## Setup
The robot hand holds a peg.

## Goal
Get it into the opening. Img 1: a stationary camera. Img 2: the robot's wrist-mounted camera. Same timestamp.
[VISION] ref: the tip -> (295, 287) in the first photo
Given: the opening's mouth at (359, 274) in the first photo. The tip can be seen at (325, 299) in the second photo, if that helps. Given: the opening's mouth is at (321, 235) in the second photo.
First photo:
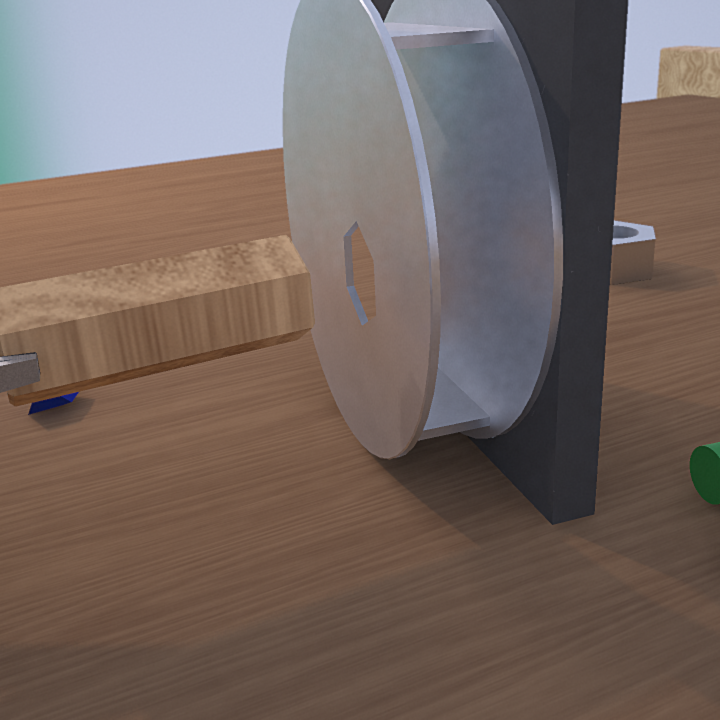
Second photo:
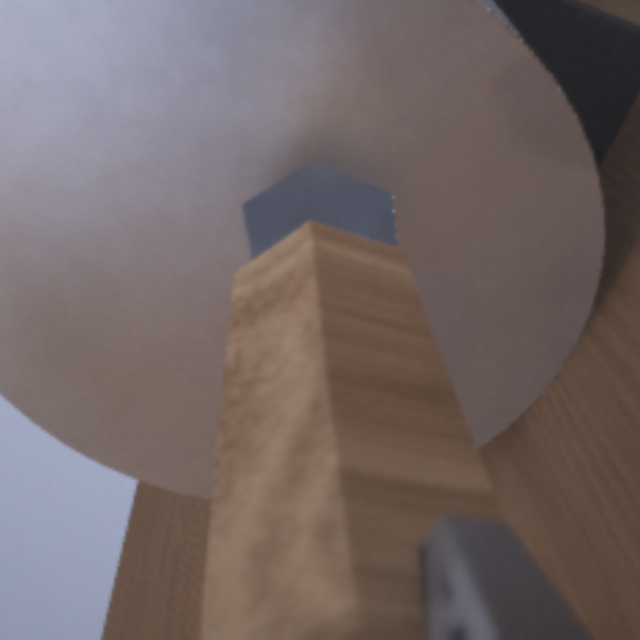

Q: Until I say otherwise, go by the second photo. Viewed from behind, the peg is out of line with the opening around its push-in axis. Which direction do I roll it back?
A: Clockwise
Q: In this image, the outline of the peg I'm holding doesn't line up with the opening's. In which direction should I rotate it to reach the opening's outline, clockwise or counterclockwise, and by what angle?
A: Clockwise, 2.4°.
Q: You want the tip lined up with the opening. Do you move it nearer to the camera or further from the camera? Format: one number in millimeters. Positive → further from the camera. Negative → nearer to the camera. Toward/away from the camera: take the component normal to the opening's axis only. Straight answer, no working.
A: -1.4
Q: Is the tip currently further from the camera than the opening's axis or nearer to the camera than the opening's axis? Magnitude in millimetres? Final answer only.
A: Further, 1.4 mm
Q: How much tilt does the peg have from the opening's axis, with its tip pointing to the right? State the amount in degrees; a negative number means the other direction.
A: -3.5
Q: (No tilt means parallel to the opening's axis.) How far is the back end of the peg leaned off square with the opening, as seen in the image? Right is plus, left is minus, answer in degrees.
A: 3.5°
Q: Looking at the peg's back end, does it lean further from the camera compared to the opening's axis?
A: No
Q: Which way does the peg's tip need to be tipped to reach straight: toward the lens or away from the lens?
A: Toward the lens, by 7.1°.
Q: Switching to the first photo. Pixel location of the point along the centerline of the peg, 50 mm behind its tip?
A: (122, 324)
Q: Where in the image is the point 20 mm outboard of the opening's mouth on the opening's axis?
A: (293, 284)
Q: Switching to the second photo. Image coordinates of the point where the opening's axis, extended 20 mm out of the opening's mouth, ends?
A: (320, 295)
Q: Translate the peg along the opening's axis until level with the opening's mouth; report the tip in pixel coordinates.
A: (326, 241)
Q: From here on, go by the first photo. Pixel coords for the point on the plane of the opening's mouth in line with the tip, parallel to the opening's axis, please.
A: (358, 278)
